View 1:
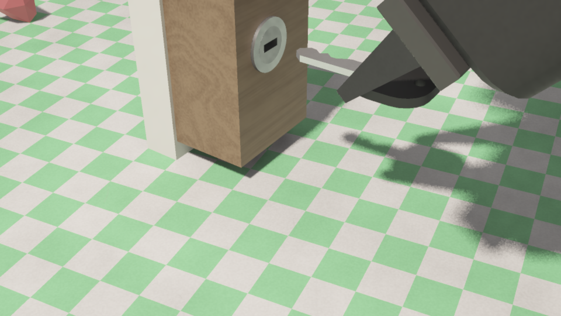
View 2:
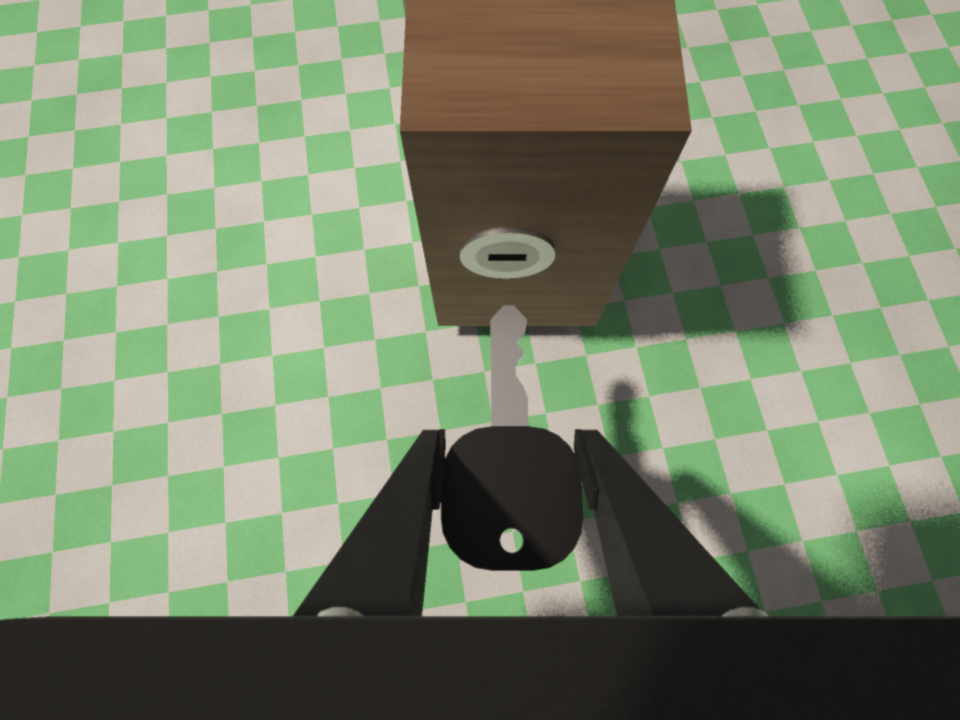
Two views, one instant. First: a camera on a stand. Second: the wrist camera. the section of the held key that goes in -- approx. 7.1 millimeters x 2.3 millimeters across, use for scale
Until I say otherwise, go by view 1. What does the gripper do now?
It's lined up and straight, so push it straight in.
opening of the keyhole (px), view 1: x=270, y=45
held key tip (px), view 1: x=298, y=52
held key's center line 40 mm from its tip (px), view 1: x=407, y=84
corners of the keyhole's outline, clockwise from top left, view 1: x=263, y=45, x=277, y=37, x=277, y=45, x=263, y=53
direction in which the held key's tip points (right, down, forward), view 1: [-0.82, -0.32, 0.48]
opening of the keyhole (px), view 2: x=507, y=257
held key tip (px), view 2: x=508, y=307
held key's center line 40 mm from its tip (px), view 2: x=511, y=516
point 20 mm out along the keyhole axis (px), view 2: x=508, y=349
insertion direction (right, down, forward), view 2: [0.00, -0.95, 0.31]
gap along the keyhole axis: 0.0113 m
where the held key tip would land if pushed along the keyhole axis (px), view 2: x=507, y=256
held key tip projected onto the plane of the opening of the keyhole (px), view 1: x=270, y=44
